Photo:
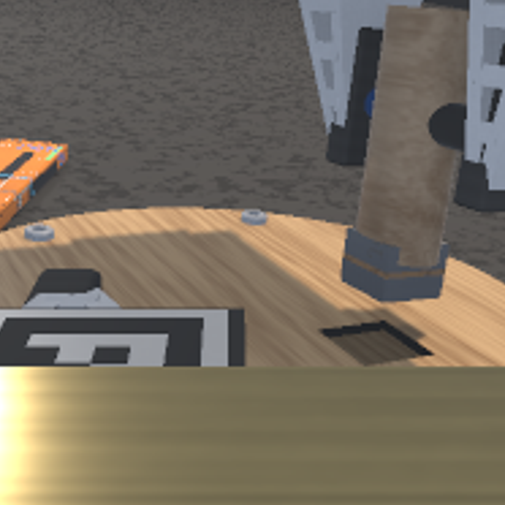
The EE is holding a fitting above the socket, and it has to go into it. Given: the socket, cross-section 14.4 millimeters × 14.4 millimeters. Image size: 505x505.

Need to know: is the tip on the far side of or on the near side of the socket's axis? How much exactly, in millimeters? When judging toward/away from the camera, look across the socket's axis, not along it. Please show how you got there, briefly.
Tip at (389, 289), socket at (375, 342)
Gap along the axis ≈ 6.0 mm
Pushed straight in, it lands at (384, 320)
Its miss has a component of 22.3 px to the far side
Scale that way ≈ 2.26 px/mm
Offset = 22.3 / 2.26 = 9.9 mm
Answer: far side, 9.9 mm
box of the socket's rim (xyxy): [317, 320, 435, 366]
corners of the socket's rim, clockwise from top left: (317, 329), (384, 320), (435, 354), (364, 366)
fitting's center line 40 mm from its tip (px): (426, 53)
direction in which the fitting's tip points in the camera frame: [-0.09, 0.93, 0.34]
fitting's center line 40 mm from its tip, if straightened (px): (428, 55)
